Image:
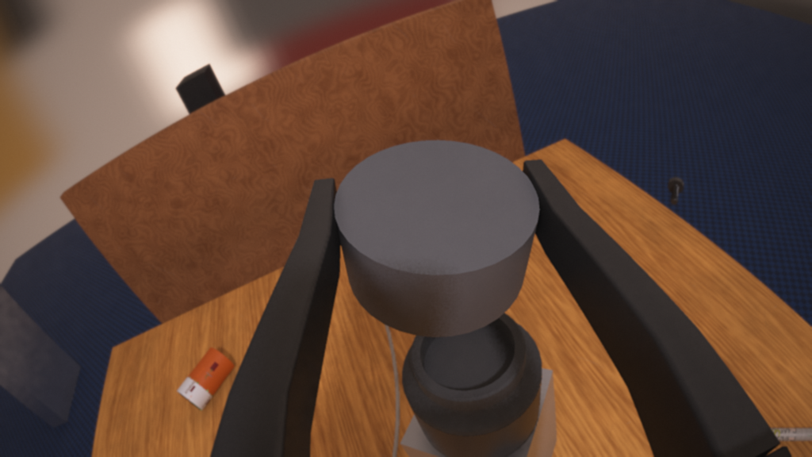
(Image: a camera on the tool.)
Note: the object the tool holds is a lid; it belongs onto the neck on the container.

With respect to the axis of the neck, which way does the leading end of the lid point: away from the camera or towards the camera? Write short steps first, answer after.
If it were straight, the lid would be seen about 45° from end-on
It's seen about 42° from end-on
Its tail end leans 45 - 42 = 3° towards the camera, so its leading end points away from the camera
Answer: Away

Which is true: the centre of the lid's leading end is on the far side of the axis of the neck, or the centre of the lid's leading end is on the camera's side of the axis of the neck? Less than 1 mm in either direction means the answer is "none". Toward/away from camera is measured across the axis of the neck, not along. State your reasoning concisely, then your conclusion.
Leading end at (436, 261), neck at (467, 348)
Gap along the axis ≈ 63.3 mm
Pushed straight on, it lands at (462, 370)
Its miss has a component of 21.1 px towards the camera
Scale that way ≈ 2.07 px/mm
Offset = 21.1 / 2.07 = 10.2 mm
Answer: Camera's side

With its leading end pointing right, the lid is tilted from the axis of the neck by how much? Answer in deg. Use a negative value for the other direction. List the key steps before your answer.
Leading end at (436, 261)
20 mm back along its center line: (436, 209)
If it were straight, that would be at (423, 208)
The difference has a component of 13.1 px right
At about 3.88 px/mm, that's 13.1 / 3.88 = 3.4 mm
Its tail end leans asin(3.4 / 20) = 10° that way, so its leading end points left
Answer: -10

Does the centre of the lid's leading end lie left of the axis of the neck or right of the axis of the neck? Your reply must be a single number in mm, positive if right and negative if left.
-3.8
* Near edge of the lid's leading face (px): (450, 336)
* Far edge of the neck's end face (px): (457, 306)
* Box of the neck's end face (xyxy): [412, 304, 522, 397]
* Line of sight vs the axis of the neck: 33°
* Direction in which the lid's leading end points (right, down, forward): [0.04, 0.72, 0.69]
